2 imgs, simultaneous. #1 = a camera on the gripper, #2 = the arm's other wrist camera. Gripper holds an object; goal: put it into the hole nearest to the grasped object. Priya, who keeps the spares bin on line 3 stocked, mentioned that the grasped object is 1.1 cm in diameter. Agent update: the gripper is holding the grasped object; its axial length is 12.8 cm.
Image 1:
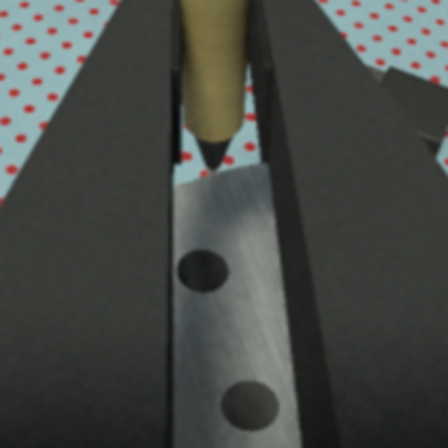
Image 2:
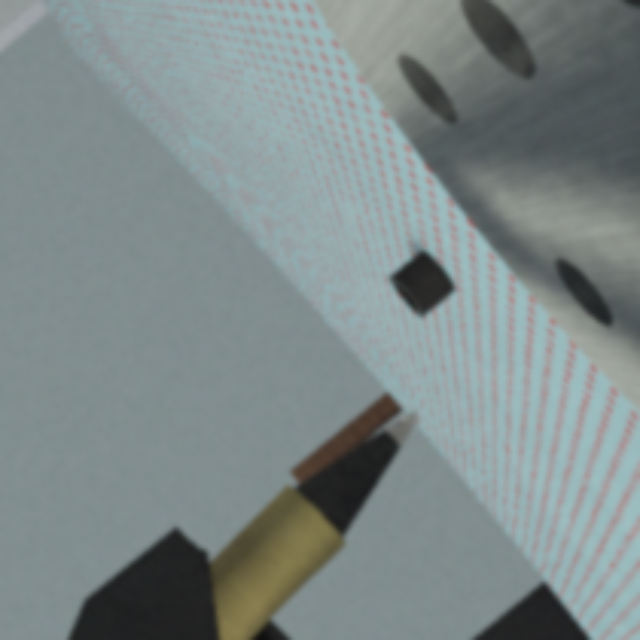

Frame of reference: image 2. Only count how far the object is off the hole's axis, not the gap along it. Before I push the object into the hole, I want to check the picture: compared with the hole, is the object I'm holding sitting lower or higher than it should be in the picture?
higher
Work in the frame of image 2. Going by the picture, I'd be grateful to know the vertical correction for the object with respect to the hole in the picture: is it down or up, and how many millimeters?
Down, 1.6 mm
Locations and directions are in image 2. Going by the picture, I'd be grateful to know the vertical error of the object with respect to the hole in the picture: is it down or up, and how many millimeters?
Up, 1.6 mm
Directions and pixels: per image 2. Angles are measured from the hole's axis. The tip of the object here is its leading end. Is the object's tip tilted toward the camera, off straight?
No.
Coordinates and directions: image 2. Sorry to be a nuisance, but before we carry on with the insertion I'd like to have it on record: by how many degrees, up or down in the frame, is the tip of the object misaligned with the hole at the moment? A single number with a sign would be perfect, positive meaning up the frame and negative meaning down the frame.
+6°
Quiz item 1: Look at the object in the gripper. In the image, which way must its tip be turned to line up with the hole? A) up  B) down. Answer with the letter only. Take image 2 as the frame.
B
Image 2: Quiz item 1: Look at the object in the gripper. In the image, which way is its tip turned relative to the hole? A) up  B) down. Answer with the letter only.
A
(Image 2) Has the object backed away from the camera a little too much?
Yes
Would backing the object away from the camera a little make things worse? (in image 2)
Yes
